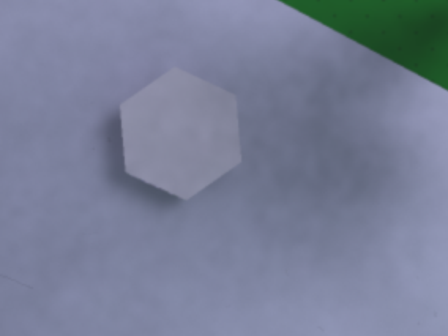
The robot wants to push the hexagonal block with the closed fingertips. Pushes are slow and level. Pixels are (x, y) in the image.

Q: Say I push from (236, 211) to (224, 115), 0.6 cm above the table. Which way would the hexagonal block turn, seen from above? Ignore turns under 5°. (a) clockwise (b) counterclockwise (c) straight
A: b
